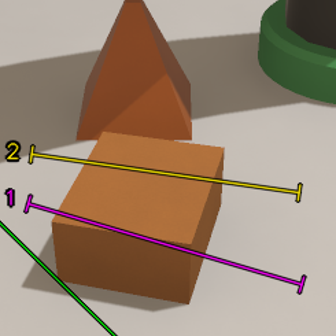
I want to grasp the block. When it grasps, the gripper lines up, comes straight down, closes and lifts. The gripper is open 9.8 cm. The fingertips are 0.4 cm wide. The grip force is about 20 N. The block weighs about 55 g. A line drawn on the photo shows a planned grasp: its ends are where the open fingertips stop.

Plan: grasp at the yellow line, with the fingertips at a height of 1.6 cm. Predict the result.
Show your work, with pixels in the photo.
Open fingertips: [31, 154] and [299, 192]
Way in: clear.
The fingers overlap it by 0.9 cm from their tips.
Width at the pads: 4.4 cm
Once gripped, the pads press on it head-on.
Weight: about 55 g
Center of mass: [143, 212], 1.9 cm horizontally from the middle of where it's gripped
The pads can hold that.
Answer: It's held firmly, and lifts cleanly.
